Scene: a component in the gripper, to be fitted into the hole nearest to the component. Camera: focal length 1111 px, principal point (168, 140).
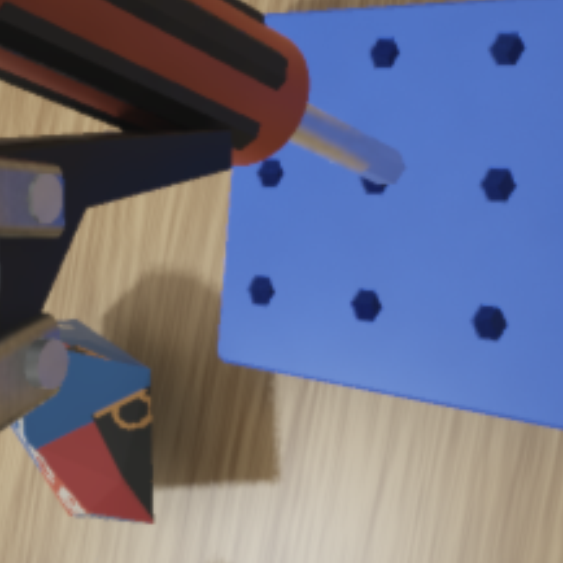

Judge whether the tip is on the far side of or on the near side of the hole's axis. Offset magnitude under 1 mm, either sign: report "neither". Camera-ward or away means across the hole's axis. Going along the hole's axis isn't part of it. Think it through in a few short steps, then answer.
Tip at (389, 168), hole at (498, 184)
Gap along the axis ≈ 40.7 mm
Pushed straight in, it lands at (497, 184)
Its miss has a component of 0.3 px to the far side
Scale that way ≈ 4.89 px/mm
Offset = 0.3 / 4.89 = 0.1 mm
Answer: neither
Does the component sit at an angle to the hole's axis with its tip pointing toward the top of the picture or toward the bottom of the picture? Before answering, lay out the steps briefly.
Tip at (389, 168)
50 mm back along its center line: (206, 76)
If it were straight, that would be at (196, 139)
The difference has a component of 64.0 px toward the top of the picture
At about 7.54 px/mm, that's 64.0 / 7.54 = 8.5 mm
Its back end leans asin(8.5 / 50) = 10° that way, so its tip points toward the bottom of the picture
Answer: Down
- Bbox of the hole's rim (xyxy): [481, 168, 514, 201]
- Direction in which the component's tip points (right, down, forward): [0.63, 0.26, 0.73]
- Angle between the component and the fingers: 20°
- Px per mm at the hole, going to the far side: 4.9
